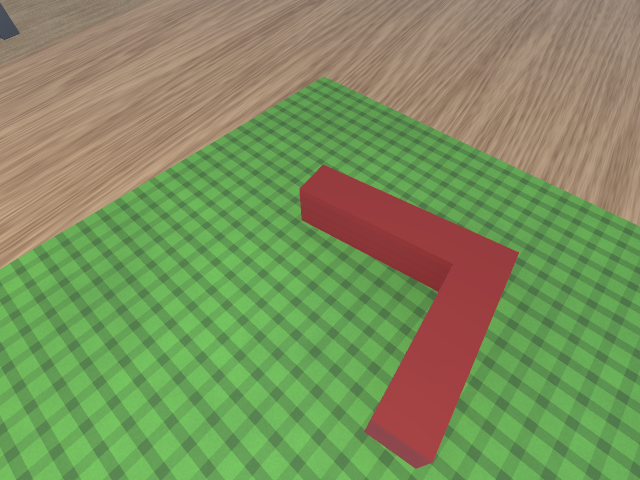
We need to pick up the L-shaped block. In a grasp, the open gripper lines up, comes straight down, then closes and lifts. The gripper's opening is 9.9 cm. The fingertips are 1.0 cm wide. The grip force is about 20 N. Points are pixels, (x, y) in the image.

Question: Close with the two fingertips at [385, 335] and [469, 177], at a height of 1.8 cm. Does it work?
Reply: Yes.
